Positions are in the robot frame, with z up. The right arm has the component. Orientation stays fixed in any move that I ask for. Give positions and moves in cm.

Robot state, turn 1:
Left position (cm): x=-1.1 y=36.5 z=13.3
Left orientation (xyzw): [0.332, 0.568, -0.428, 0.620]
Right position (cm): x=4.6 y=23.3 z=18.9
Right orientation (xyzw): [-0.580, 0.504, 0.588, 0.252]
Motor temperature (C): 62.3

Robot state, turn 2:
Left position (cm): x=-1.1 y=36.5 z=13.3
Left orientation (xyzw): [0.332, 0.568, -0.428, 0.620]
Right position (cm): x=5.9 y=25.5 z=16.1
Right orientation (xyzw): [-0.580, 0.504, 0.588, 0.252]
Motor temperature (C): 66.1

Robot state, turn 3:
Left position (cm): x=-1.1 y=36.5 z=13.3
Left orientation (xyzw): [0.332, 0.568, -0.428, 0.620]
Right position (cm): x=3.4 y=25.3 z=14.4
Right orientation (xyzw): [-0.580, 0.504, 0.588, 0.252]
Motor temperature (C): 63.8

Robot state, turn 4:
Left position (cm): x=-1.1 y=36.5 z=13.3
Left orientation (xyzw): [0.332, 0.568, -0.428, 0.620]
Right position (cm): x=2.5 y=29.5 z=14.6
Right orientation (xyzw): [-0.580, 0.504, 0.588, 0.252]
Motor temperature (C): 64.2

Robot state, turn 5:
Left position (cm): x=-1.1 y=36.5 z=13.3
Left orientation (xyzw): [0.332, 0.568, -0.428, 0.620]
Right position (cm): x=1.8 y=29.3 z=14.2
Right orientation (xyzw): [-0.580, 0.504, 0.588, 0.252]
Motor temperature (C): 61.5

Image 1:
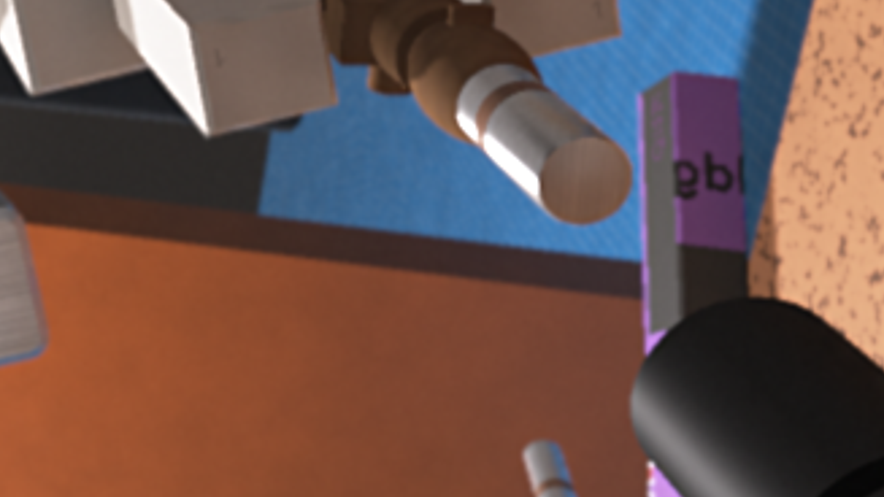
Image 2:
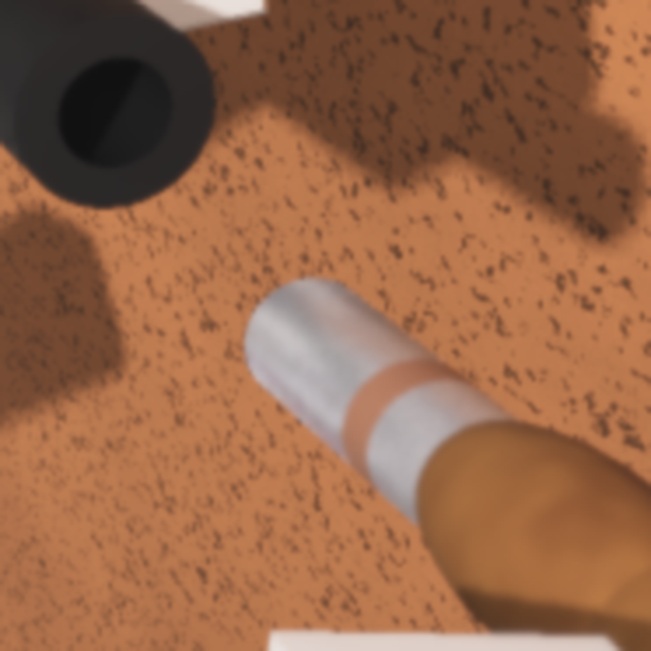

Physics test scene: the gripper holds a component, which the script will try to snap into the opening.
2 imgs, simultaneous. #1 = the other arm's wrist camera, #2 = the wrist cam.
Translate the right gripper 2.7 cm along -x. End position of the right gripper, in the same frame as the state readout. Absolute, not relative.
x=-0.9 y=29.3 z=14.2
